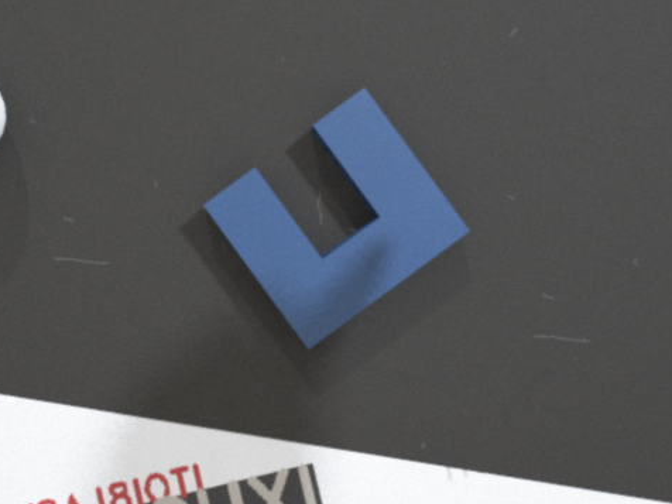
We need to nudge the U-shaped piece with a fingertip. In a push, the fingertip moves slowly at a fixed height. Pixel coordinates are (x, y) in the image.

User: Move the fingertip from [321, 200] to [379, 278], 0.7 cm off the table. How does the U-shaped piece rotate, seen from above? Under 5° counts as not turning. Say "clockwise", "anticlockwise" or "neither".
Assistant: neither
